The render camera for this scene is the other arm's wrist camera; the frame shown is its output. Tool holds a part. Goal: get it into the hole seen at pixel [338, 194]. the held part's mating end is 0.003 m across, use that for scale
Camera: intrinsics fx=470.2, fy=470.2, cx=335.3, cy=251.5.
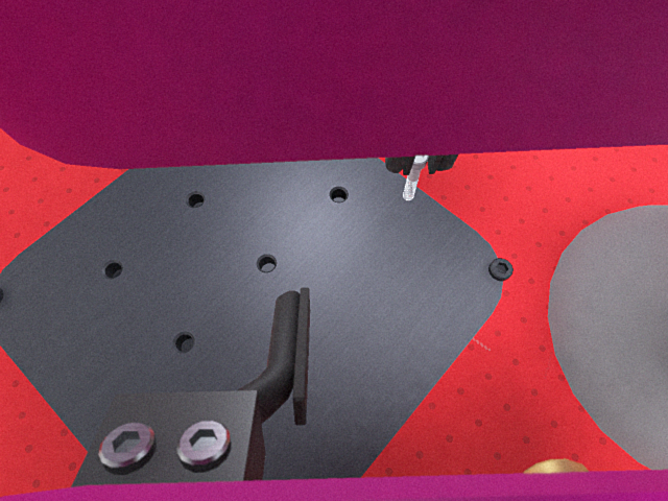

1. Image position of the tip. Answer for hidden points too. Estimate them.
(408, 196)
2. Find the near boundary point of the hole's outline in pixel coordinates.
(337, 201)
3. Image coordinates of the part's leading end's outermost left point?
(402, 195)
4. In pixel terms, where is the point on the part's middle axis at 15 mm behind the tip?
(415, 168)
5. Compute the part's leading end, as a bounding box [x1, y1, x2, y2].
[402, 191, 413, 201]
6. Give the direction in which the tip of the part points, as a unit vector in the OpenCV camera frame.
[0.02, 0.35, 0.93]
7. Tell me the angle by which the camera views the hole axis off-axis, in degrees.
30 degrees
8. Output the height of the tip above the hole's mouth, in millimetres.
6 mm
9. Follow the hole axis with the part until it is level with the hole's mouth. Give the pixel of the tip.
(405, 206)
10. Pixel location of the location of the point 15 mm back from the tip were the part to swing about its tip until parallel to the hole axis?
(417, 165)
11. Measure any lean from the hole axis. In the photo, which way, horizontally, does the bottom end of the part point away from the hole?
Right
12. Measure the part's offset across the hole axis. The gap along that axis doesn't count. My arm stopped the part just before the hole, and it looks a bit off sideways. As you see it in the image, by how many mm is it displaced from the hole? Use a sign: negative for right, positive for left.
-20 mm
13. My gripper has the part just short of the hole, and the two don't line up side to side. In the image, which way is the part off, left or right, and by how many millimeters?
Right, 20 mm
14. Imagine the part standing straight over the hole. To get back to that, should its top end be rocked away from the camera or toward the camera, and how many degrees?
Away from the camera, 3 degrees.
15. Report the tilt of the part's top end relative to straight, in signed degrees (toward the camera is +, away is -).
+3°
